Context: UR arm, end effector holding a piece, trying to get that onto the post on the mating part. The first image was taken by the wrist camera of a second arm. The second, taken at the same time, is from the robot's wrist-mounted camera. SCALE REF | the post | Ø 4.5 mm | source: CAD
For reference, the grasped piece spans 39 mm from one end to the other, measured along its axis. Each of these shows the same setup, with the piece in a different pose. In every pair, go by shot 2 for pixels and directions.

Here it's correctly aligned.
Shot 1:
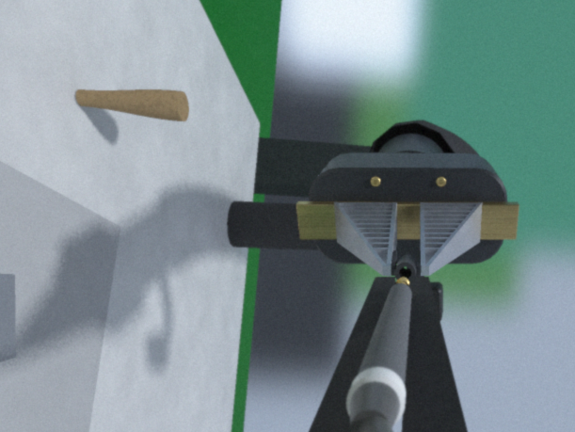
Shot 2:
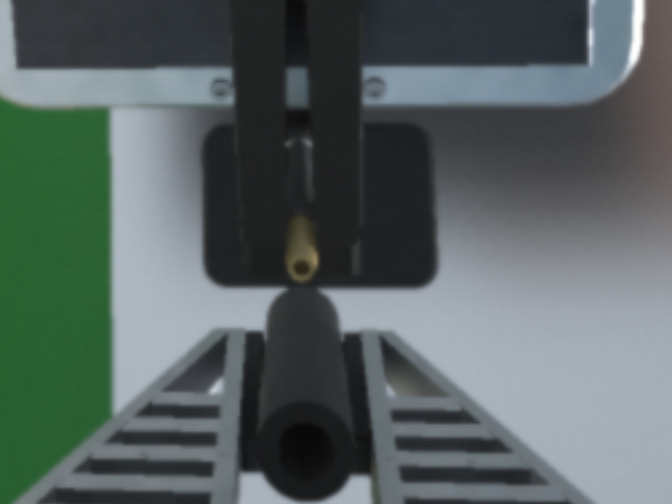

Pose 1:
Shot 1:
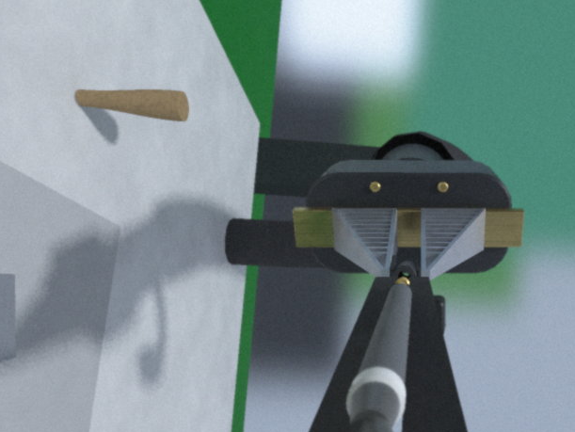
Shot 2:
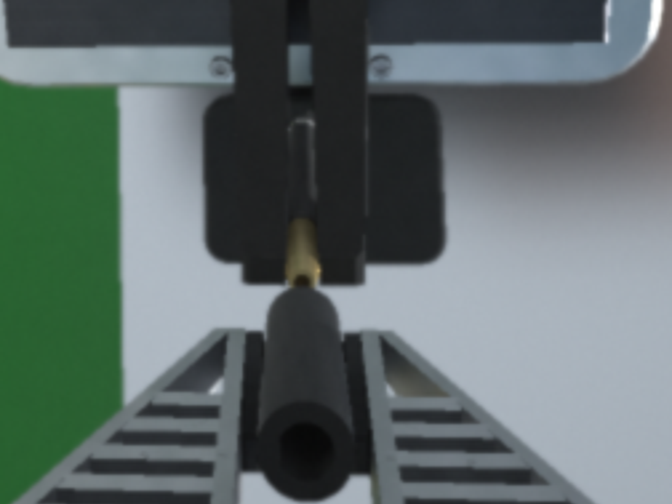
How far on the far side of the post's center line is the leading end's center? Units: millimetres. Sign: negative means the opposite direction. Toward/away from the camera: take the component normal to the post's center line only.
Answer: 0.0
